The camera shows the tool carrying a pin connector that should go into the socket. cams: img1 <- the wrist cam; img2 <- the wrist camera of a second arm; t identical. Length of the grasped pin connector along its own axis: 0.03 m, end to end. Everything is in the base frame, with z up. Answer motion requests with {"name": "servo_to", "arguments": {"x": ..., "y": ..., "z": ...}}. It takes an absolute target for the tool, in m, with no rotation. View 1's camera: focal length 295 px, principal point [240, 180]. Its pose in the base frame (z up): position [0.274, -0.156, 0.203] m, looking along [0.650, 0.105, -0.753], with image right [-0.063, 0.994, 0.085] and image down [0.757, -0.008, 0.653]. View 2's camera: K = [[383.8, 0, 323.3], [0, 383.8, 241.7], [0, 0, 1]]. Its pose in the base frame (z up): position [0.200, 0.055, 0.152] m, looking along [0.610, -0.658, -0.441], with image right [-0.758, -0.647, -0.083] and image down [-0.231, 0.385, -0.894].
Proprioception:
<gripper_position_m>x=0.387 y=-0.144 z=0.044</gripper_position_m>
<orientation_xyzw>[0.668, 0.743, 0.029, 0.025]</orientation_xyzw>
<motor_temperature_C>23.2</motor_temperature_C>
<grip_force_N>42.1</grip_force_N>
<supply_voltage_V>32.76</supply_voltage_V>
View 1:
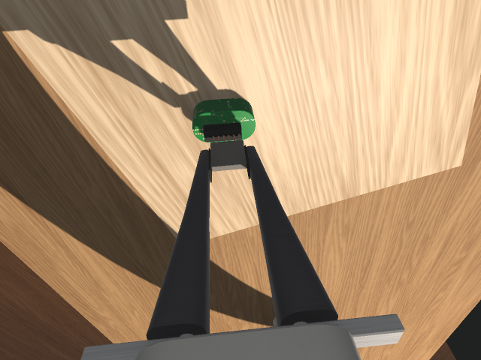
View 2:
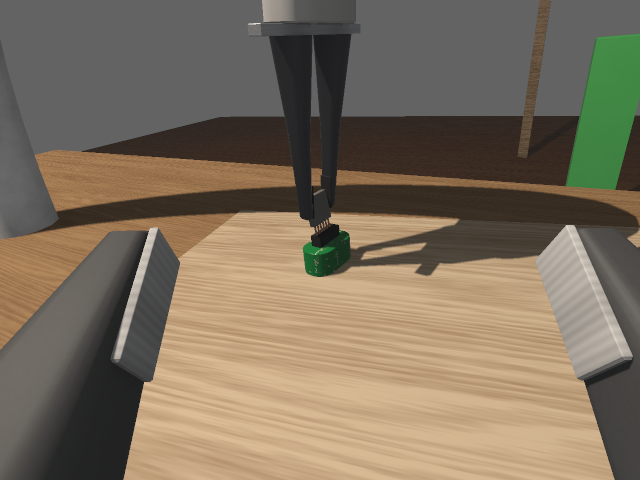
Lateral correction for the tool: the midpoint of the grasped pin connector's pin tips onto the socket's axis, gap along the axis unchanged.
{"name": "servo_to", "arguments": {"x": 0.387, "y": -0.146, "z": 0.044}}
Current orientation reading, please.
[0.668, 0.743, 0.029, 0.025]
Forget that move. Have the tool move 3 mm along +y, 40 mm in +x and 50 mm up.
{"name": "servo_to", "arguments": {"x": 0.427, "y": -0.141, "z": 0.094}}
